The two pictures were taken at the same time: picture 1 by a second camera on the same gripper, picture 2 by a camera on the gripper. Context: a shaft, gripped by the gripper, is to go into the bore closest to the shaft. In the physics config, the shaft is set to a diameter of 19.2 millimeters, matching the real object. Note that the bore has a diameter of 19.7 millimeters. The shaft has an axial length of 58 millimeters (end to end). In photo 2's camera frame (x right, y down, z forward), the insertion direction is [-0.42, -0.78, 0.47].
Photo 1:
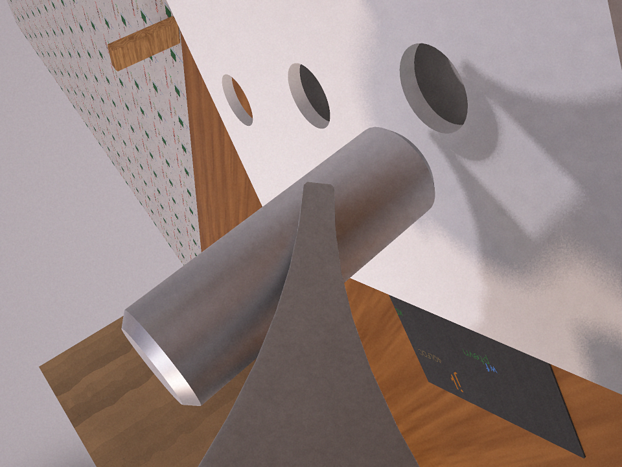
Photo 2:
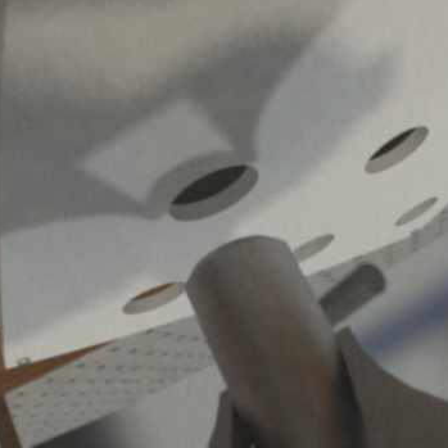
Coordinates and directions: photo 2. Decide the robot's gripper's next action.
Tilt the shaft's back end 6° farther from the camera, pivoting on its tip. Shift the shaft 2.4 mm right and 10.5 mm farther from the camera. Then guide it straight in.
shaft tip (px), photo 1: (402, 165)
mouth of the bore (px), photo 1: (432, 89)
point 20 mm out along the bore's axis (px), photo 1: (356, 133)
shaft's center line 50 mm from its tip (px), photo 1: (191, 334)
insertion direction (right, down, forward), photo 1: [0.80, -0.50, 0.34]
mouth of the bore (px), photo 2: (214, 194)
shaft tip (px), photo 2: (233, 260)
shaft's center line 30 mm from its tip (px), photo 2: (309, 418)
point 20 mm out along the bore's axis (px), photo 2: (258, 281)
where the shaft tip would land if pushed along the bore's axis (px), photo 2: (193, 179)
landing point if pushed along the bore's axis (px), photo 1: (467, 125)

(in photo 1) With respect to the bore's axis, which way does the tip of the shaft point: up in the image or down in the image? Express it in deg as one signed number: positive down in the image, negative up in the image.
-6

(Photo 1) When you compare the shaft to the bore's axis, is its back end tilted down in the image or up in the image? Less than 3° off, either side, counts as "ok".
down
